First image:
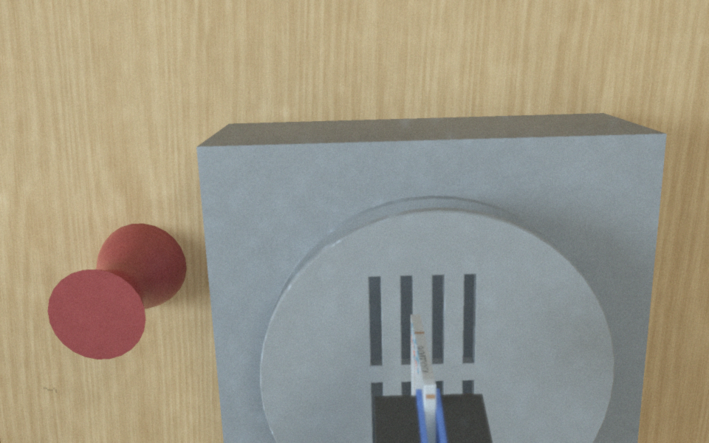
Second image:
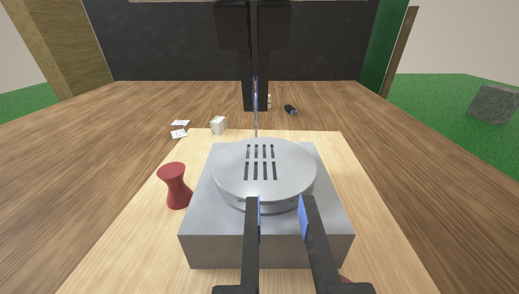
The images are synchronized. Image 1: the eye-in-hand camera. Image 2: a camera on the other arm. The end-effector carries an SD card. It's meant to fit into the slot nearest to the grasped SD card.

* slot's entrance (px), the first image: [407, 321]
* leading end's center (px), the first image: [415, 362]
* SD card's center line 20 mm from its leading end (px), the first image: [423, 409]
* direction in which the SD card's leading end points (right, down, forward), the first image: [0.00, -0.27, 0.96]
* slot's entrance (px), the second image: [256, 151]
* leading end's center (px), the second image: [256, 130]
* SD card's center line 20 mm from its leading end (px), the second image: [255, 110]
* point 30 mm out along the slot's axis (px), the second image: [255, 123]
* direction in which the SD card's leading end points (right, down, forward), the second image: [0.01, 0.84, 0.54]
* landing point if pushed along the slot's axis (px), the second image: [256, 151]
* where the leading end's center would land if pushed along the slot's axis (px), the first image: [408, 321]

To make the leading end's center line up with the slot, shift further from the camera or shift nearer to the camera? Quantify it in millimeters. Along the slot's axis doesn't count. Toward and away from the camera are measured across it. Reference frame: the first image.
0.1 mm nearer
